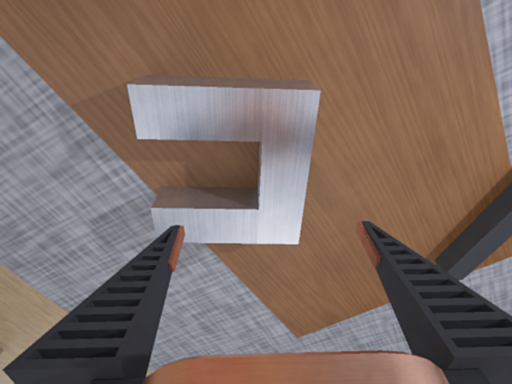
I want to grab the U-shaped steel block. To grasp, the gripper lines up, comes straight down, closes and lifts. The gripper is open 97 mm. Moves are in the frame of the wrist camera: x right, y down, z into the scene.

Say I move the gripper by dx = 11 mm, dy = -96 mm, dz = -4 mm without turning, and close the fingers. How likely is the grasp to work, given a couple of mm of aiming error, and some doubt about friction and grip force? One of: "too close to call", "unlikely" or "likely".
unlikely
